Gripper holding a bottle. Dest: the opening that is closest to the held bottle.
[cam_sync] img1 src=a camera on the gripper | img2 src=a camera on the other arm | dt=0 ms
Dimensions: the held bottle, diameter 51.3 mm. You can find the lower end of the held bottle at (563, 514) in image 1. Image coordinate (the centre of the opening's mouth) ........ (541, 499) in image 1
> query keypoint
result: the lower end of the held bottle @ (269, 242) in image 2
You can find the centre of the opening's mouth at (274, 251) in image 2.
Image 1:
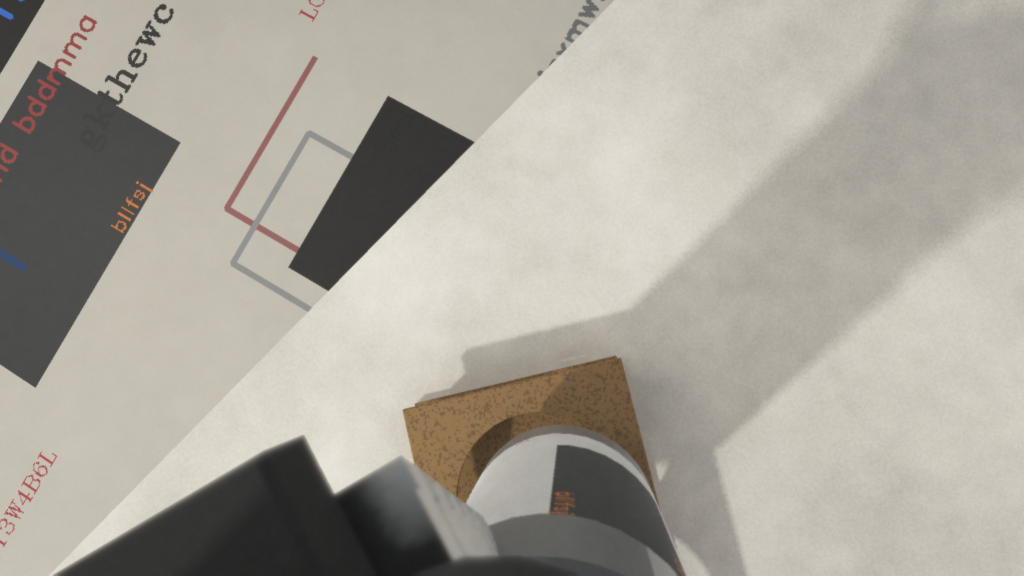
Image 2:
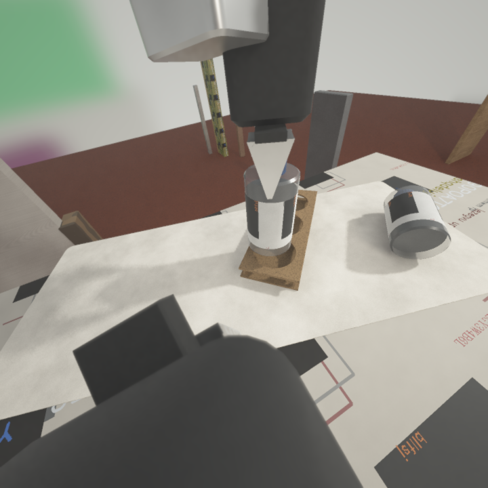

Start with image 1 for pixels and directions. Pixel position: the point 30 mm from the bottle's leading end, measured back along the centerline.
(560, 561)
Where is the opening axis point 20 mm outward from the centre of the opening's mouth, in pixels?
(538, 520)
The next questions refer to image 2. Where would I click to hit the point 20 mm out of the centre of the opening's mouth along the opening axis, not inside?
(274, 240)
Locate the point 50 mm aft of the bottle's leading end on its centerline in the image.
(270, 207)
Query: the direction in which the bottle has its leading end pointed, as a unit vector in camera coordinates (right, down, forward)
[0.07, 0.72, 0.69]
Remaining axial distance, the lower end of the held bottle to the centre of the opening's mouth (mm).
13 mm
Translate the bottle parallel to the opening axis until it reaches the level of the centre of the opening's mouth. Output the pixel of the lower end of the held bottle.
(269, 249)
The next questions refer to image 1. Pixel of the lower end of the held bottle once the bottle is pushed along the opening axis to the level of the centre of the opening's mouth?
(563, 500)
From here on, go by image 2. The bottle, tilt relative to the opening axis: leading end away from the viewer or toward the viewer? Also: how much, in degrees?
toward, 2 degrees
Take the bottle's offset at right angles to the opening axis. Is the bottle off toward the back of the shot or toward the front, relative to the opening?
Toward the back
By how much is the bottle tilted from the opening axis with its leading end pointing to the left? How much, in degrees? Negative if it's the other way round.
3
